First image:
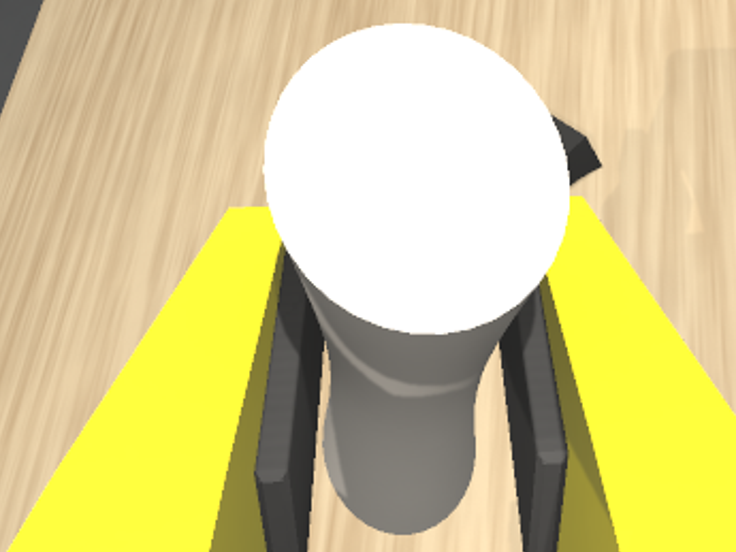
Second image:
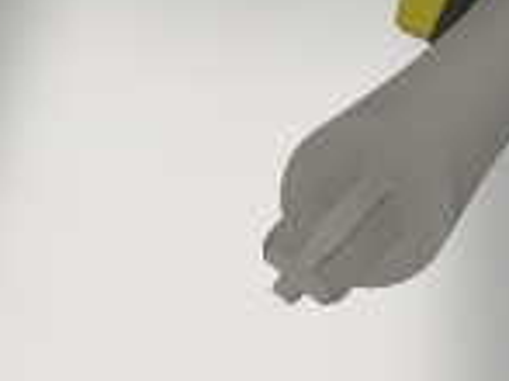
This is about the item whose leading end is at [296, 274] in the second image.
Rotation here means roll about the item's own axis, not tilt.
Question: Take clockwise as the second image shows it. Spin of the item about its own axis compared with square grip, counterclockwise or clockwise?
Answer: Clockwise

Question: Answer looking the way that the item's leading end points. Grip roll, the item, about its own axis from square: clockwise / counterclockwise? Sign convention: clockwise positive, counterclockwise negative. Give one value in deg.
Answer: -14

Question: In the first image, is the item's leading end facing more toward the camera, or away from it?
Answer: Away

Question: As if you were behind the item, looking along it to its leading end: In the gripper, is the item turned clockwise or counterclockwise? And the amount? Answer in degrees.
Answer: Counterclockwise, 14 deg

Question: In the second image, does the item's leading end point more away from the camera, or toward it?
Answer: Toward
